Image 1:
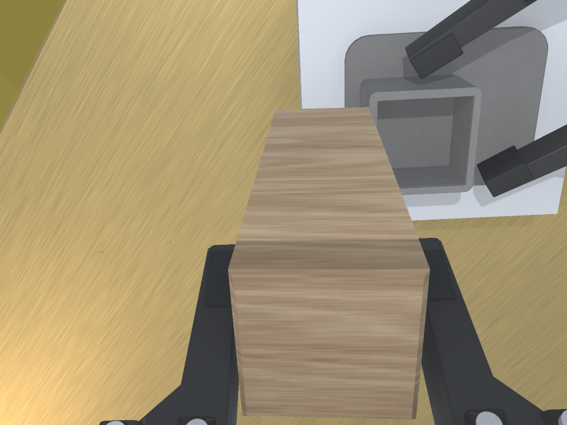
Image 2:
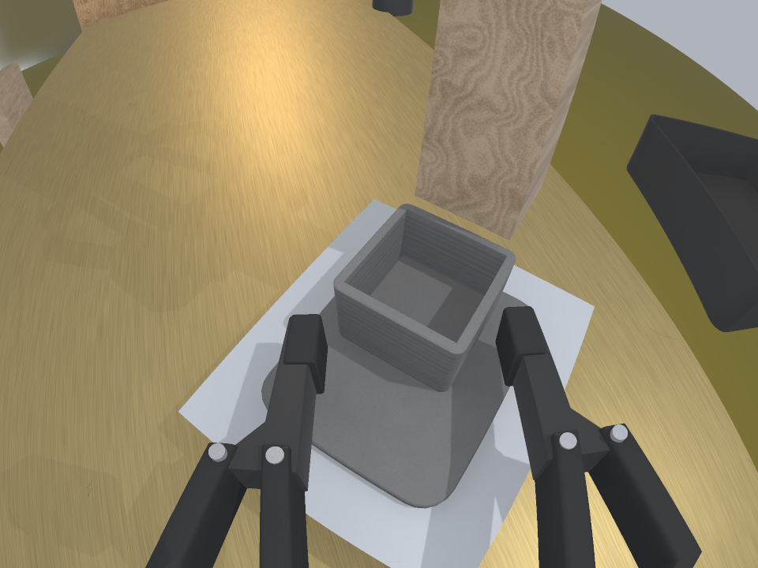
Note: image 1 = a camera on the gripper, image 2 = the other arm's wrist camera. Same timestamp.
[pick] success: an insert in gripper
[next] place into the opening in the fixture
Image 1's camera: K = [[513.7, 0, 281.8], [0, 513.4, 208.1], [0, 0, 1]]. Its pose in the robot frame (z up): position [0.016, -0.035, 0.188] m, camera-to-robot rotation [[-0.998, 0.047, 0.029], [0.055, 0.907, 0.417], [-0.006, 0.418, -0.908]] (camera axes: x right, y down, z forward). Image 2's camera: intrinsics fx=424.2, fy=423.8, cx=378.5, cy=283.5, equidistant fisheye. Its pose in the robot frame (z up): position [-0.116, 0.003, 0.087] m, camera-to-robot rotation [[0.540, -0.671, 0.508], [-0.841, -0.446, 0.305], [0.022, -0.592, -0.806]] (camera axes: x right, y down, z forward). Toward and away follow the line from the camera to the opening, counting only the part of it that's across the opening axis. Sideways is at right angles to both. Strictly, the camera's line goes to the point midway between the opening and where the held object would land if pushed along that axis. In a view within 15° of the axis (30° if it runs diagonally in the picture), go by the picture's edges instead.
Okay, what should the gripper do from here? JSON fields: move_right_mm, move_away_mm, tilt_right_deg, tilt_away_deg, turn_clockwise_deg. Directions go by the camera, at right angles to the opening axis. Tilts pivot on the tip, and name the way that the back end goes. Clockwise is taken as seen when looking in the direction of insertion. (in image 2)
{"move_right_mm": -11.3, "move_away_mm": -40.1, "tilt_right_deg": -1, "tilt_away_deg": -3, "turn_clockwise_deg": -1}

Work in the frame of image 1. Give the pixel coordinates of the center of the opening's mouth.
(423, 144)

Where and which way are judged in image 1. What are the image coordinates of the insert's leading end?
(322, 151)

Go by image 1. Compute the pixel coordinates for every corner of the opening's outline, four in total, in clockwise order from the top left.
(377, 100), (474, 95), (465, 185), (375, 189)

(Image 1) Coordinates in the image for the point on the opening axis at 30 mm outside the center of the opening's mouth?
(443, 170)

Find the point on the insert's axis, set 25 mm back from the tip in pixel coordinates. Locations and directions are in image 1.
(322, 173)

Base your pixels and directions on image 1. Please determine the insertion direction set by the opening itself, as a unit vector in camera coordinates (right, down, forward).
[0.01, -0.42, 0.91]

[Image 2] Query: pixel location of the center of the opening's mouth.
(429, 268)

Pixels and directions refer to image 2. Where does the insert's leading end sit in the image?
(481, 193)

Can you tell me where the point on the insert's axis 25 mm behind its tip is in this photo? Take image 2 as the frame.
(496, 136)

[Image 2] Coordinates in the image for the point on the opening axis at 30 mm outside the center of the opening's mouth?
(442, 196)

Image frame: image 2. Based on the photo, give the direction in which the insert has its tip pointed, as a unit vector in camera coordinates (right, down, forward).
[-0.05, 0.63, 0.78]

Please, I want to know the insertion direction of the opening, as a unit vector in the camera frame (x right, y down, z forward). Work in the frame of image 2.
[-0.02, 0.59, 0.81]

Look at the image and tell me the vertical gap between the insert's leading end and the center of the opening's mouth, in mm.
1.1

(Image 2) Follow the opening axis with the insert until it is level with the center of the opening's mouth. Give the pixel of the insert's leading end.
(480, 195)

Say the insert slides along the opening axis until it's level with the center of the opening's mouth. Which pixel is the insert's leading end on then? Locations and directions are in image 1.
(322, 150)
